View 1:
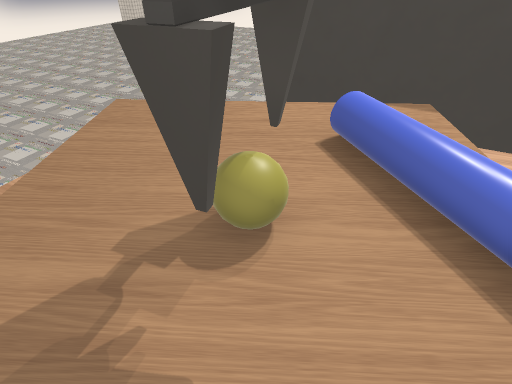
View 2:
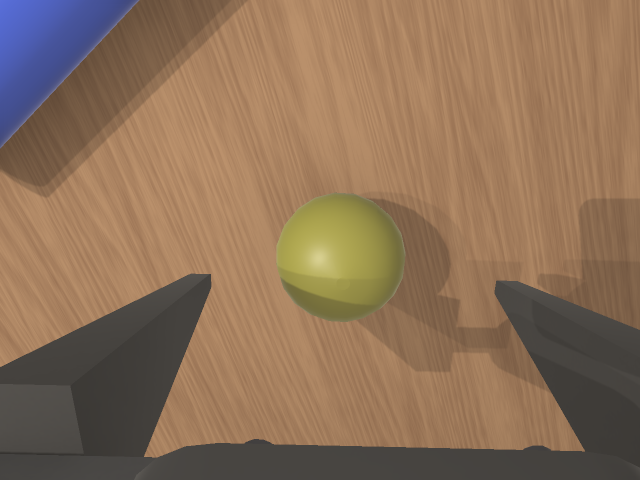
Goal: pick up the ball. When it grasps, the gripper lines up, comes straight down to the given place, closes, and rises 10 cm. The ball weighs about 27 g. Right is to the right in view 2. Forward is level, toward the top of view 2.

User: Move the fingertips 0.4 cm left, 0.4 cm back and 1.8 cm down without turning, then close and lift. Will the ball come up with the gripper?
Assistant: Yes

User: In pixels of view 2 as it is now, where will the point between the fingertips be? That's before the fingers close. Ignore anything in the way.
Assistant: (338, 270)

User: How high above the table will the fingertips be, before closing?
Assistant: 2.6 cm

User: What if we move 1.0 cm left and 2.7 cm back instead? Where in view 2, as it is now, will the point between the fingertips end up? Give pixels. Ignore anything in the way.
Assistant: (319, 362)

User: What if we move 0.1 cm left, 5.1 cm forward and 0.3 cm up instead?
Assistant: (356, 100)
